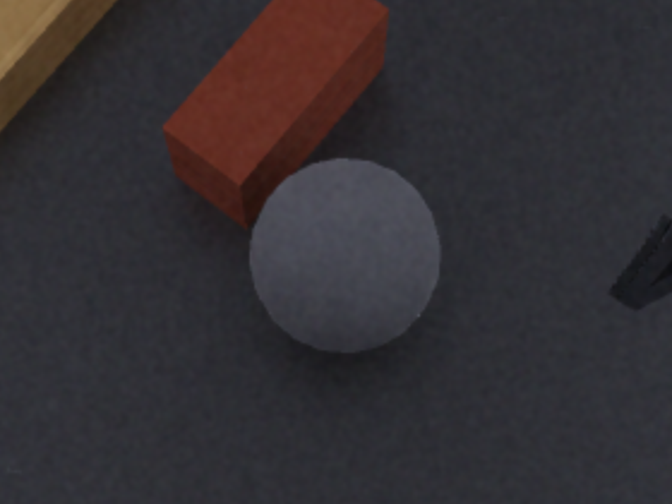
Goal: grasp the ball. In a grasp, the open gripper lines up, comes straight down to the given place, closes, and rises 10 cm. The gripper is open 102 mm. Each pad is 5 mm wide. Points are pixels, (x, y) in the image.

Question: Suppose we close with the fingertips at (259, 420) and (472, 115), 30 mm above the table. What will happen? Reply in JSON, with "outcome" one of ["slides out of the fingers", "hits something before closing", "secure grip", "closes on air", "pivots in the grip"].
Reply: {"outcome": "secure grip"}
